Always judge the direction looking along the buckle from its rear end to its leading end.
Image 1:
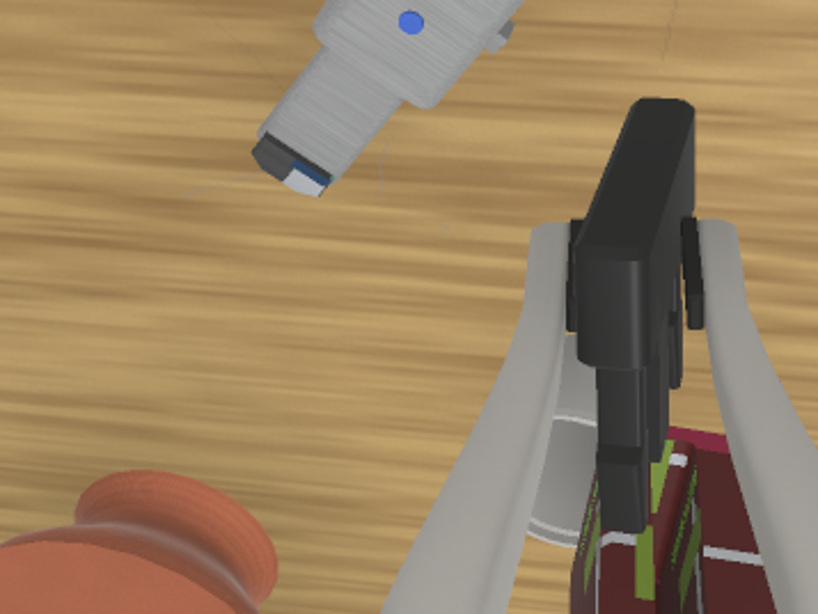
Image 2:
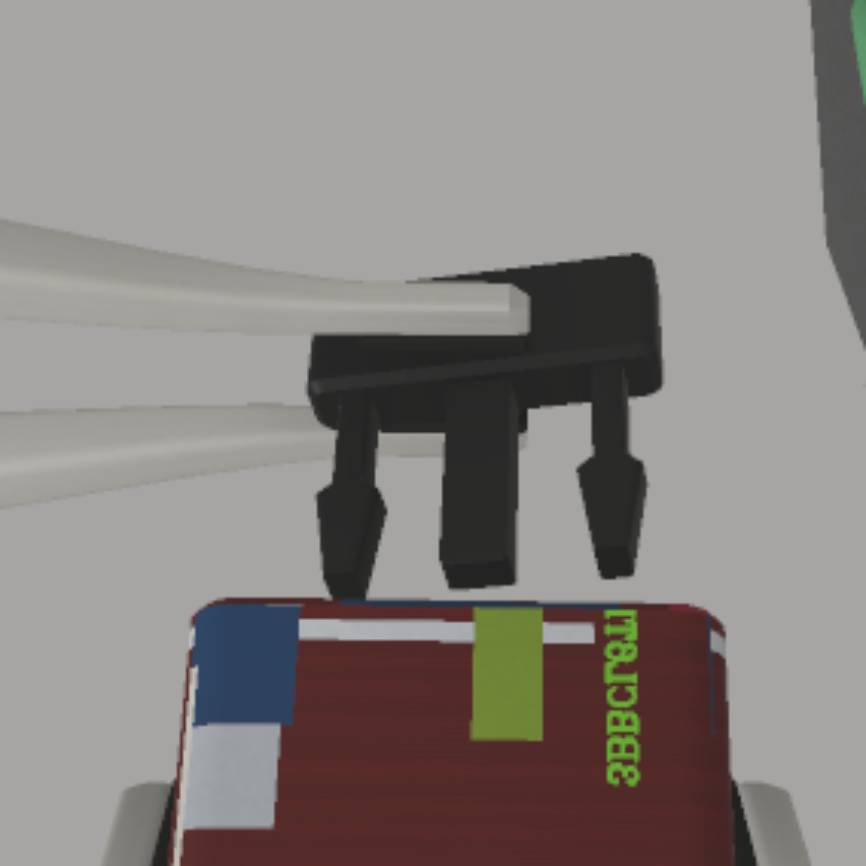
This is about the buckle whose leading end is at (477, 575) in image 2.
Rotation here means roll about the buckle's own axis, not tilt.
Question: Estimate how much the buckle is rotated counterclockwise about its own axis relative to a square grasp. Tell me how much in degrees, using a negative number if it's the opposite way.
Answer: -11
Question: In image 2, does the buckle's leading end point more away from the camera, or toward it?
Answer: toward
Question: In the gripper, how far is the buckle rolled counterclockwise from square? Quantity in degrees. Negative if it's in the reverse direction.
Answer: -11
